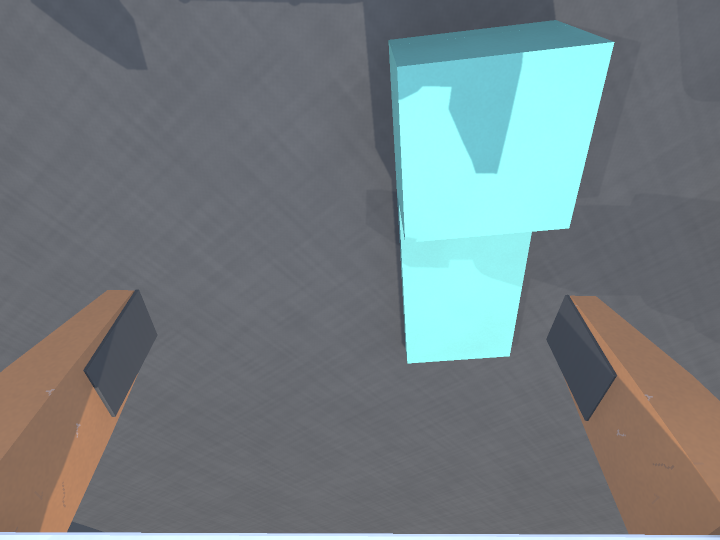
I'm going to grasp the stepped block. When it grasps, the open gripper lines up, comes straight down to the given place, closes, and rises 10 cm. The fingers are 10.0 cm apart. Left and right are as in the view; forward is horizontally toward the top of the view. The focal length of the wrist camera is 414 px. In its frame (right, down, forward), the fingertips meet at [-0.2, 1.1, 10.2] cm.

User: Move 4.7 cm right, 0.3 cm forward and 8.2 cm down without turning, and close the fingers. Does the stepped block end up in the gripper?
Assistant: Yes

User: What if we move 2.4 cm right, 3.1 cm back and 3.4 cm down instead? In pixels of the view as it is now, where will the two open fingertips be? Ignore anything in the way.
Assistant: [282, 309] and [561, 312]

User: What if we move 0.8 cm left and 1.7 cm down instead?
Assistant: [143, 269] and [502, 274]

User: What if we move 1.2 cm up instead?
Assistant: [127, 350] and [574, 354]

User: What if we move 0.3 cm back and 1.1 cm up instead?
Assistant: [135, 355] and [567, 359]

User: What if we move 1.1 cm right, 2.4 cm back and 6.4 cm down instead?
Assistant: [259, 246] and [506, 249]

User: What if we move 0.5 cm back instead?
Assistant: [155, 327] and [549, 331]

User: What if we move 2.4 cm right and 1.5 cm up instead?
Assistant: [230, 360] and [688, 365]
